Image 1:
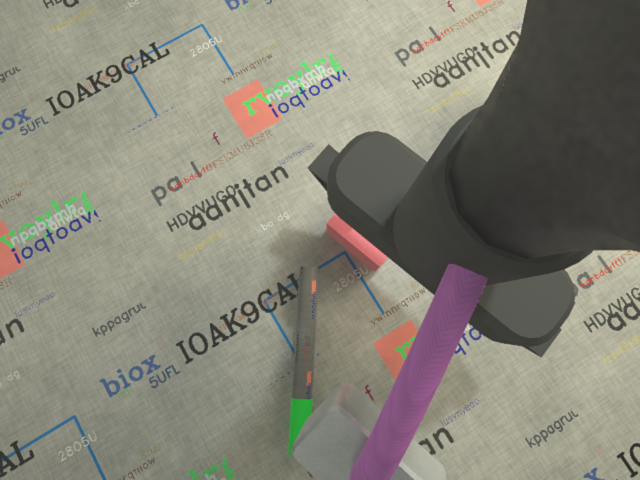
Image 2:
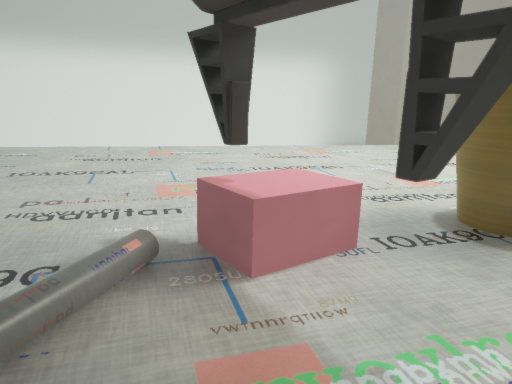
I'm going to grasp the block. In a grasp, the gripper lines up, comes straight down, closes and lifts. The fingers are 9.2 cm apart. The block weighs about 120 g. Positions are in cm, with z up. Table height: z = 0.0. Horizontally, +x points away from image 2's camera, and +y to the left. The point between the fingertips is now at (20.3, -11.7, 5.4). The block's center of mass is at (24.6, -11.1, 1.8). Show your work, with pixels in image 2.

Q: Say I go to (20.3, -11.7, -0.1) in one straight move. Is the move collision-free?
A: Path of the gripper's tip: (302, 157) to (295, 283)
Height above the table: 5.4 cm to -0.1 cm
After 1.9 cm, a finger hits the block at (229, 182).
Answer: No
